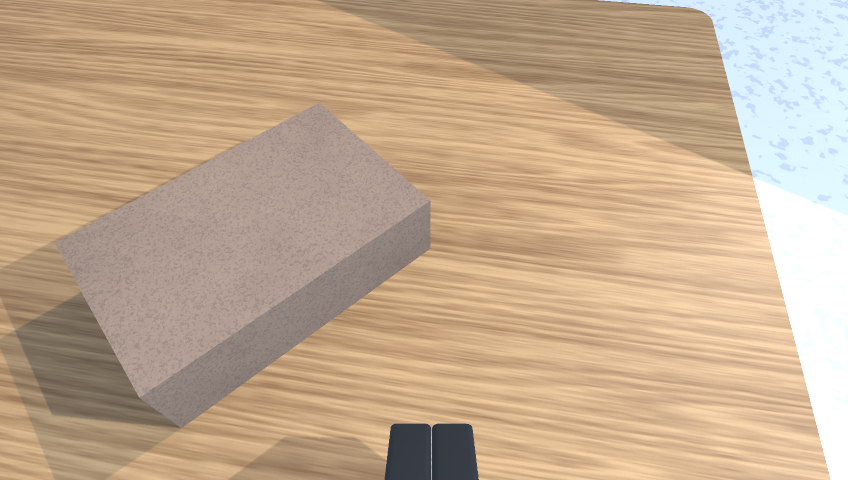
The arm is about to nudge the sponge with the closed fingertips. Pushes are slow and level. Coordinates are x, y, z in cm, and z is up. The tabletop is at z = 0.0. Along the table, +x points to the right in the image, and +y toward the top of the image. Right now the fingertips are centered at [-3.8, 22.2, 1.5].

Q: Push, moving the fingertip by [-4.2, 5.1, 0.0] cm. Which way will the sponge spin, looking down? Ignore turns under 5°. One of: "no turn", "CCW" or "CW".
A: no turn

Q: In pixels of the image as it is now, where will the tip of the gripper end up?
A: [288, 278]

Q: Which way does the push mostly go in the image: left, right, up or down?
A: up

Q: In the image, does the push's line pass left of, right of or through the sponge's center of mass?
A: Through it
